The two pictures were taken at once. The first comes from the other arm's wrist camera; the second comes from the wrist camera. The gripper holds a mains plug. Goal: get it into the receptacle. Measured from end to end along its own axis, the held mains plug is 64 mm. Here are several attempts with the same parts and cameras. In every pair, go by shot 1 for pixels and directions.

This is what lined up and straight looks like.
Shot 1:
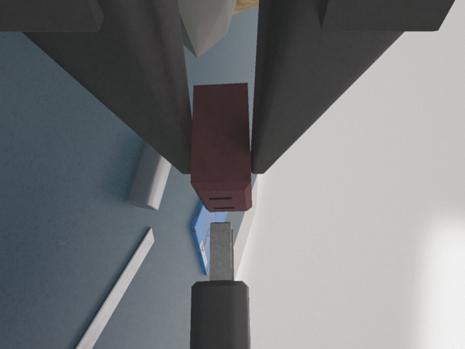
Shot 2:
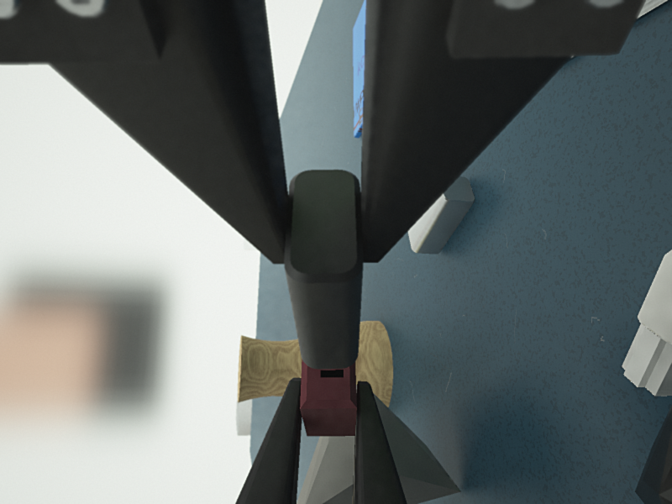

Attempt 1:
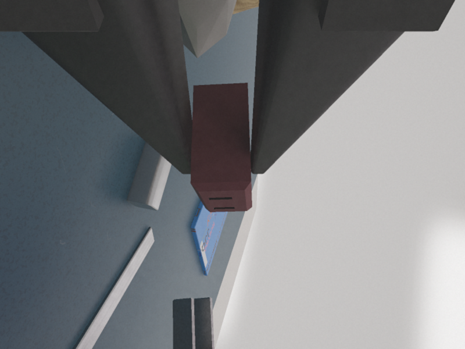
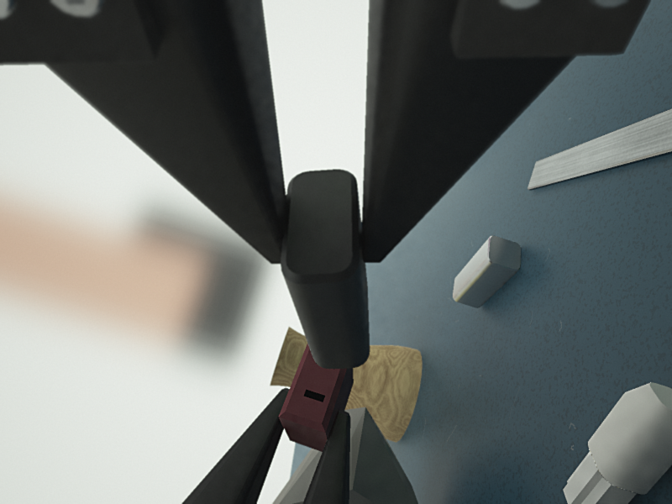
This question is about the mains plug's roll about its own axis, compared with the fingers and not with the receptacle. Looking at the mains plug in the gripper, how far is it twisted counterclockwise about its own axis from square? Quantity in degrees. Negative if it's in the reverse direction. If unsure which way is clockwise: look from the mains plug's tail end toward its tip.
-0.7
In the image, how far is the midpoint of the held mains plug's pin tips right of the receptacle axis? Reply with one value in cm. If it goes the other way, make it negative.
-0.90
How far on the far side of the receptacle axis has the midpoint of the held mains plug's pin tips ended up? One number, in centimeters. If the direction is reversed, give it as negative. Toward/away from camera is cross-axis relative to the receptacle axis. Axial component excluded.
0.47
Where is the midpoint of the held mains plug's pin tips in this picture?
[193, 298]
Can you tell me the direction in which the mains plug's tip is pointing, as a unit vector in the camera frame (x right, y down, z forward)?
[-0.07, -0.93, 0.36]

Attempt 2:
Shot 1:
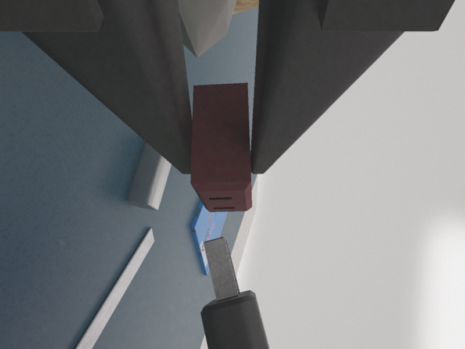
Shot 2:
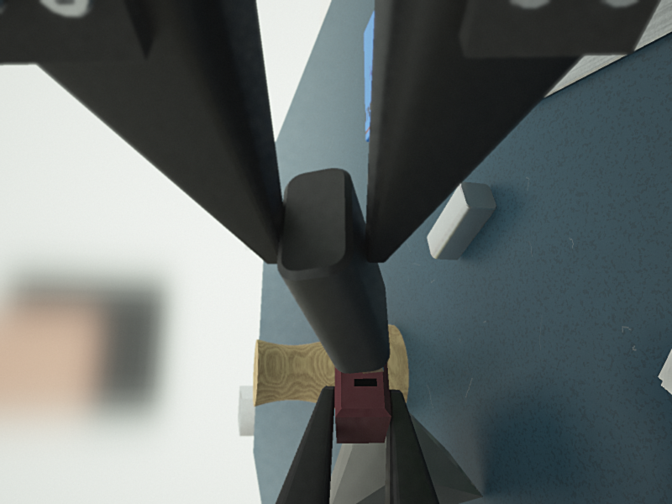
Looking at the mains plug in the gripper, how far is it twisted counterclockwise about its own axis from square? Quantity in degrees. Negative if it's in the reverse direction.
-0.4
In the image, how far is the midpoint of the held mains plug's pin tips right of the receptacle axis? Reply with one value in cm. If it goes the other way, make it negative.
-0.21
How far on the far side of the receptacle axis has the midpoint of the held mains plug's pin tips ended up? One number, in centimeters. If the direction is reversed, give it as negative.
-0.08
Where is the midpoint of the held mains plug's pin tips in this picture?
[216, 241]
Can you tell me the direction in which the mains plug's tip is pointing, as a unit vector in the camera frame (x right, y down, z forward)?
[-0.25, -0.92, 0.29]

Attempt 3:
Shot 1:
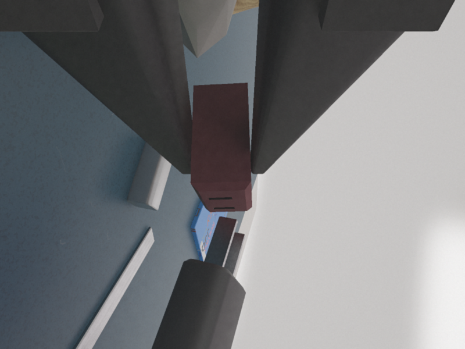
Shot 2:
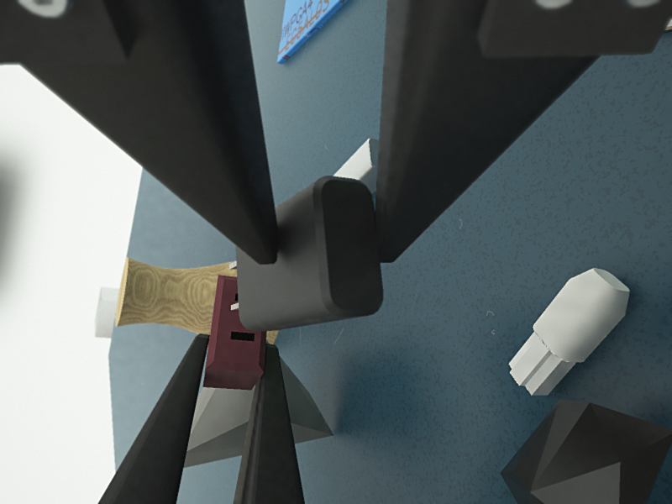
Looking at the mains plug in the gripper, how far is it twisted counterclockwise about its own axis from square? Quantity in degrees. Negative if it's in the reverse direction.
5.2
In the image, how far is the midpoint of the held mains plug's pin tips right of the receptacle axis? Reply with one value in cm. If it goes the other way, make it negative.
0.36
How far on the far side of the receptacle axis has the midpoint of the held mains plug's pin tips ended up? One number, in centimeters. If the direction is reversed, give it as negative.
0.73
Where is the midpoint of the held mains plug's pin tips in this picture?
[233, 225]
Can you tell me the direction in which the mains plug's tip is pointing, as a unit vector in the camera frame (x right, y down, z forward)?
[0.29, -0.84, 0.46]
